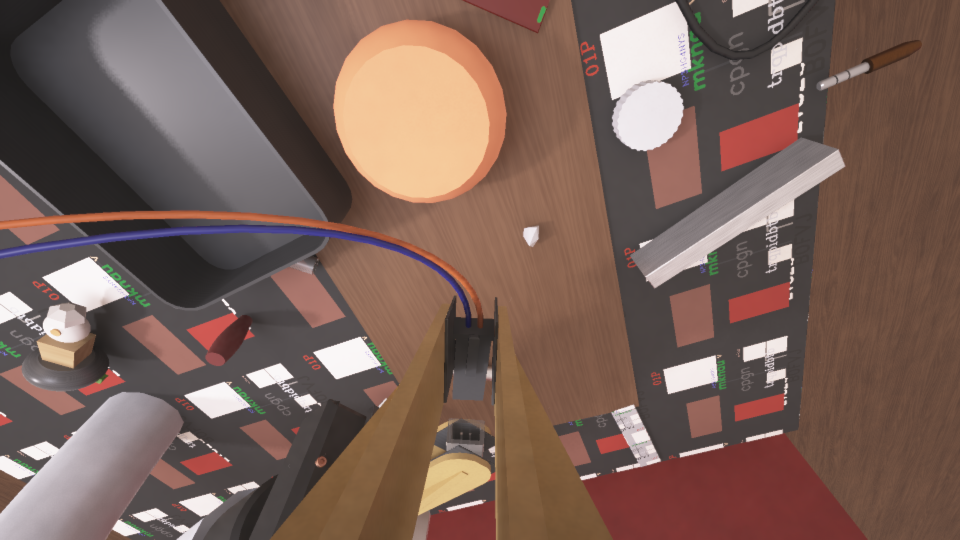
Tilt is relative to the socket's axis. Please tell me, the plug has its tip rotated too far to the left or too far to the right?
Too far to the left.
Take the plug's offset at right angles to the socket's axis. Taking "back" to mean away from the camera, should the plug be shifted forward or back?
back
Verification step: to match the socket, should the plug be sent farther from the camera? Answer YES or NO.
YES
